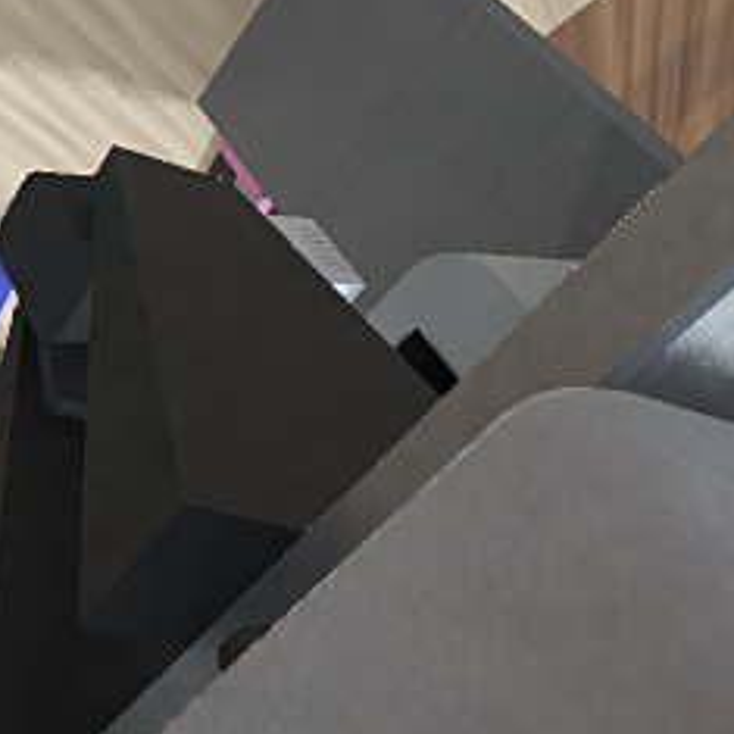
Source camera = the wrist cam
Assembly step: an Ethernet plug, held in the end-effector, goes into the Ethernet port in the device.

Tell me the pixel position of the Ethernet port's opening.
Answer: [429, 385]
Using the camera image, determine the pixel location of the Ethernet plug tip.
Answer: [323, 269]
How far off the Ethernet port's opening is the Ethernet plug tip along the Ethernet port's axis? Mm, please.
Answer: 5 mm
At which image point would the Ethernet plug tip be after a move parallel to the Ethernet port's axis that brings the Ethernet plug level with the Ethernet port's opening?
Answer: [349, 271]
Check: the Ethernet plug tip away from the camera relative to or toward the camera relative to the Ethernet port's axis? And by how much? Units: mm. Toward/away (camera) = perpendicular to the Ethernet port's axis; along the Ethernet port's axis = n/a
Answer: Away, 11 mm
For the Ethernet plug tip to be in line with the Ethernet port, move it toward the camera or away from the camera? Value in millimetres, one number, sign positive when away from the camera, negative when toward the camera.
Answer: -11
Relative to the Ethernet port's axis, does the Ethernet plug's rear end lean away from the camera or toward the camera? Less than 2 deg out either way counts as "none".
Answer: none
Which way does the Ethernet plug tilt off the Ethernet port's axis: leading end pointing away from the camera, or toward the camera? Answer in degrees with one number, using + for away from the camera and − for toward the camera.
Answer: 0
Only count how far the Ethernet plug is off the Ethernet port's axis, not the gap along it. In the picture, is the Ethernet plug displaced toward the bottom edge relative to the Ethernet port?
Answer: No
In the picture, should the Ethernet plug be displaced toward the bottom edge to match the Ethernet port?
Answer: Yes
